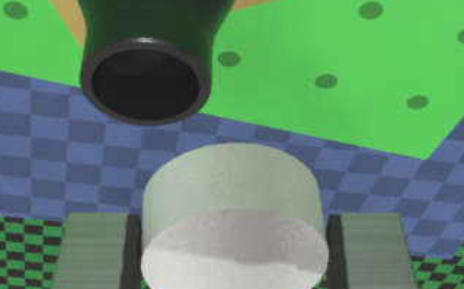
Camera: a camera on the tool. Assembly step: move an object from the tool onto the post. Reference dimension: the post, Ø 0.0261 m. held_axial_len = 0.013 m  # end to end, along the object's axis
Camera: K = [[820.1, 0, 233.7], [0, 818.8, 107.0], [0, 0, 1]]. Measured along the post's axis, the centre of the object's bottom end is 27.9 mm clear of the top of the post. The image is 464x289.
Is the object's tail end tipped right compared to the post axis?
Yes
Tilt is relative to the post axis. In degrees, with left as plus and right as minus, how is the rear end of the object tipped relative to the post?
-3°
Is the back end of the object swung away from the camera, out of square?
No
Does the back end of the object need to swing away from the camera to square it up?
Yes
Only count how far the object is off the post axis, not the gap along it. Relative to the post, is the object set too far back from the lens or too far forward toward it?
Too far forward toward the lens, 3 mm.
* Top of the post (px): [145, 86]
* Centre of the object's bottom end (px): [231, 200]
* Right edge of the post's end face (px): [209, 89]
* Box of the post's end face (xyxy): [81, 42, 209, 126]
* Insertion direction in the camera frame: [0.00, -0.77, 0.64]
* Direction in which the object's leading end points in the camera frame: [-0.06, -0.71, 0.70]
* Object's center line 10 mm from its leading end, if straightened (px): [230, 250]
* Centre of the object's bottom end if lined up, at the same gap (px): [134, 205]
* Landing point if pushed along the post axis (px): [231, 80]
